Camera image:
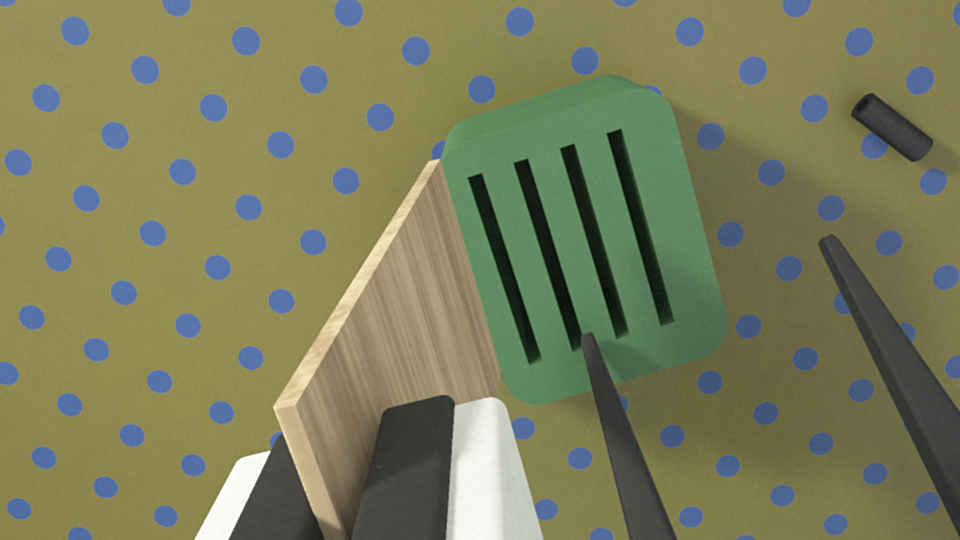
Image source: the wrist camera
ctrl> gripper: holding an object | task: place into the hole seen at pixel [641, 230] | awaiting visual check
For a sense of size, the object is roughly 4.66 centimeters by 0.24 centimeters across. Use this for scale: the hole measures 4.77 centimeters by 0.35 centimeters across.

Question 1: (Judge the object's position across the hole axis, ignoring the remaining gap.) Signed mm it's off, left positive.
40 mm
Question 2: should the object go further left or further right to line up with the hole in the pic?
further right
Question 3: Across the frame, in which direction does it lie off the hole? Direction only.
left
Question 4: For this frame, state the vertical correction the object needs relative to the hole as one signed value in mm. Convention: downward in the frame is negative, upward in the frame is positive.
+2 mm
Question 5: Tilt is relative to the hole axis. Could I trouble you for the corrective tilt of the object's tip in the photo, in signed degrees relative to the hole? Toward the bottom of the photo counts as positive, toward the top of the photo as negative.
+4°
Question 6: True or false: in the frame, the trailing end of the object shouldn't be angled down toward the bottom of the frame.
True
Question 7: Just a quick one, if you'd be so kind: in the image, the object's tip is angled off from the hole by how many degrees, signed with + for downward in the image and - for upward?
-4°
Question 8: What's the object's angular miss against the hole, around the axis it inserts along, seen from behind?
3 degrees clockwise
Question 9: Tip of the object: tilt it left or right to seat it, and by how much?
Left by 5°
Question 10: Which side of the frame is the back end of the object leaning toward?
Left
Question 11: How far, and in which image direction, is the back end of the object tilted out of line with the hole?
5° to the left
